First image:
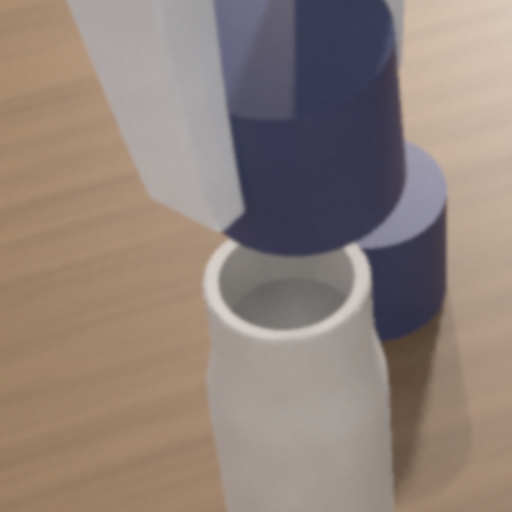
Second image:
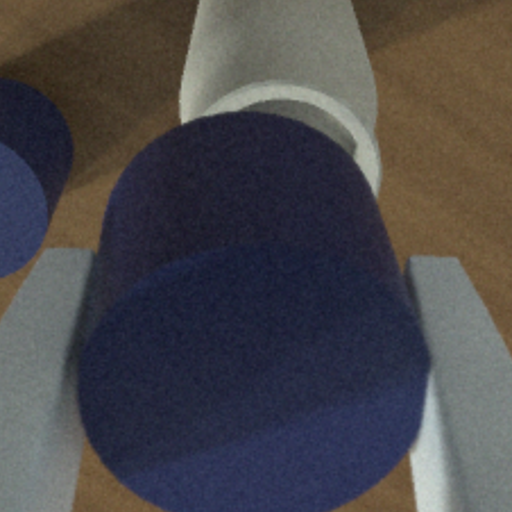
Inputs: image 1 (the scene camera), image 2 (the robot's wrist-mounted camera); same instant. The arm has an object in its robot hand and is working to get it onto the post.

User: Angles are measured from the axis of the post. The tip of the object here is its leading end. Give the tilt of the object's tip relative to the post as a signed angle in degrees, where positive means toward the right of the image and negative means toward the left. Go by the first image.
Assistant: +2°
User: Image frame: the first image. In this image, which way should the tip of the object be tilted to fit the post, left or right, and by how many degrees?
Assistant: Left, 2 degrees
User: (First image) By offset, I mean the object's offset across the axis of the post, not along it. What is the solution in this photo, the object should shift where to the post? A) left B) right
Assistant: A
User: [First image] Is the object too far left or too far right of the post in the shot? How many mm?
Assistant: Right, 4 mm
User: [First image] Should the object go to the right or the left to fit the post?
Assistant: It should go to the left.
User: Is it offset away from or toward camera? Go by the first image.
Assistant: Away
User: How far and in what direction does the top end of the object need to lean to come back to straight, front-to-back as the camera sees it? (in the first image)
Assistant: 3° away from the camera
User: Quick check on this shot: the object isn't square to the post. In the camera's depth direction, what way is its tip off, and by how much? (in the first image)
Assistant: Away from the camera, 3°
